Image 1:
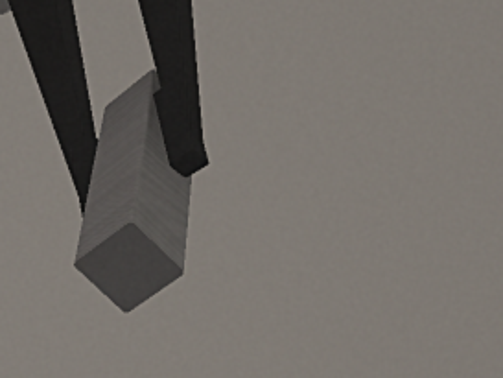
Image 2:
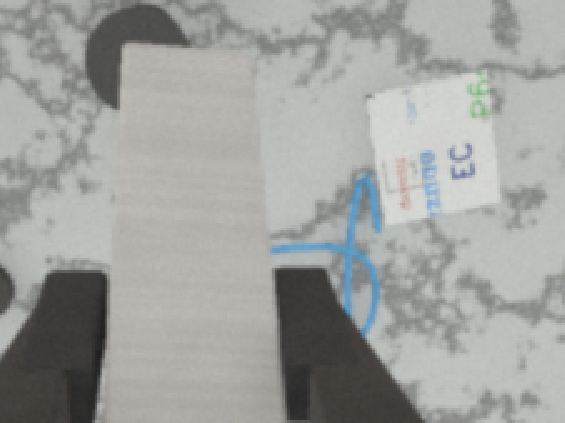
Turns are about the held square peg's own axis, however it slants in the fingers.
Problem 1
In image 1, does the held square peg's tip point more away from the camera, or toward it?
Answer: toward

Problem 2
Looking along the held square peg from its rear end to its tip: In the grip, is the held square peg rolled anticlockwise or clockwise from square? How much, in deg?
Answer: 6.0 deg clockwise

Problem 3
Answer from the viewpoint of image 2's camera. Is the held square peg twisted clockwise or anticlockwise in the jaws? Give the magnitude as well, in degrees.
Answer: 6.0 deg clockwise

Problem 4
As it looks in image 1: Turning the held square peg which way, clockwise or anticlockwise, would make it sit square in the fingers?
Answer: clockwise

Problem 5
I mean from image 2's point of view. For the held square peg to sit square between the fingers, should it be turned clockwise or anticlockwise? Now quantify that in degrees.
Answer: 6.0 deg anticlockwise
